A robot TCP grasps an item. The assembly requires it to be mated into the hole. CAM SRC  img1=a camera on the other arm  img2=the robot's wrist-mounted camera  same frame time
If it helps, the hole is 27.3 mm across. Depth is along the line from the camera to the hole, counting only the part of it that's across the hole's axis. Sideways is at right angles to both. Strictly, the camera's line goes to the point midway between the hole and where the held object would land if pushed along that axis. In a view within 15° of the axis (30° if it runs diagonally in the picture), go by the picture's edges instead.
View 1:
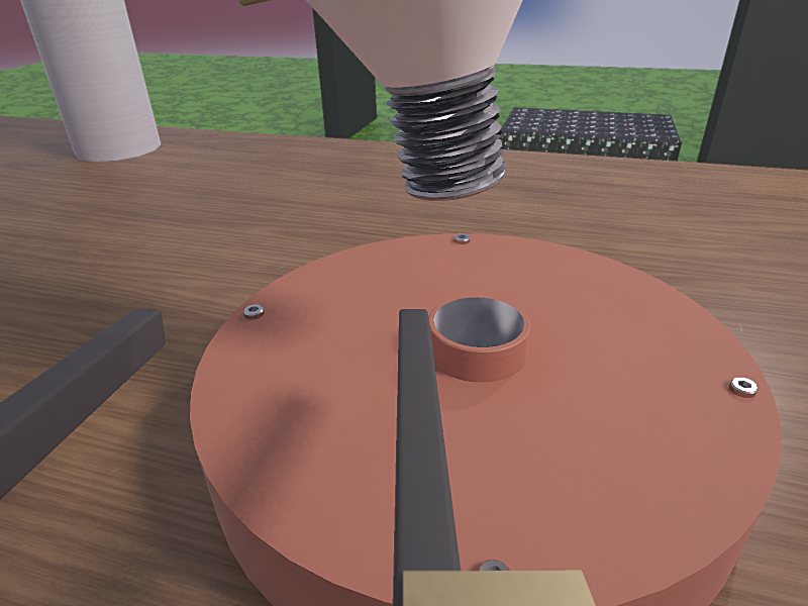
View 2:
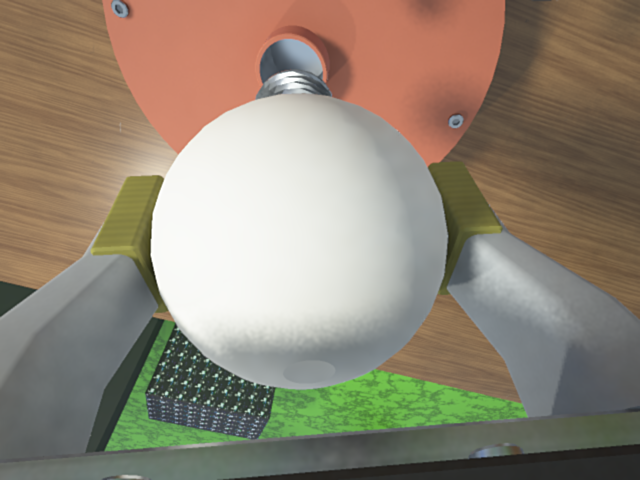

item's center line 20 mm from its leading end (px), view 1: [442, 98]
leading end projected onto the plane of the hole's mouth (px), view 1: [451, 334]
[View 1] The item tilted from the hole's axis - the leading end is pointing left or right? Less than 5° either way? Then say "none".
right
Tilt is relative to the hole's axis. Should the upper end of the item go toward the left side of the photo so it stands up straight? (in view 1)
No
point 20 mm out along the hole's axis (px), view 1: [482, 262]
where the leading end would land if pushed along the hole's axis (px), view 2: [311, 57]
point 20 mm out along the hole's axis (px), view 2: [283, 94]
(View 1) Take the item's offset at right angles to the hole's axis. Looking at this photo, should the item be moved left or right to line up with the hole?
It should be moved right.
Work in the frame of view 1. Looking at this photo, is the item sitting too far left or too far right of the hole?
It's sitting too far left.
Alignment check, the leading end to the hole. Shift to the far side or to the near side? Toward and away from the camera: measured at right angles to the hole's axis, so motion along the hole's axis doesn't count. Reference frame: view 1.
far side
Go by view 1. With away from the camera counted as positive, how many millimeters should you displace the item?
7.8 mm
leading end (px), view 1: [455, 181]
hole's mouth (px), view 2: [291, 74]
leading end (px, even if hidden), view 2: [294, 108]
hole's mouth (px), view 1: [478, 320]
